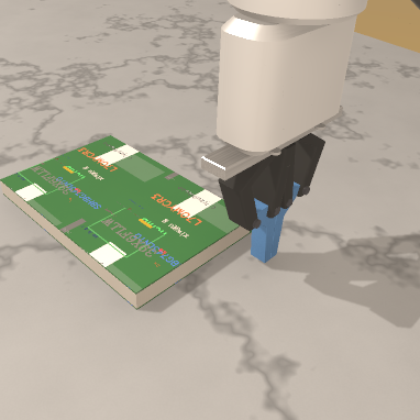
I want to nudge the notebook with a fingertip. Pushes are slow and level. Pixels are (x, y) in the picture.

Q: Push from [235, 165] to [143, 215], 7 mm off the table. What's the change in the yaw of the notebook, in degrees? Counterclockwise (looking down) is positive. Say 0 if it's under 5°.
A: -19
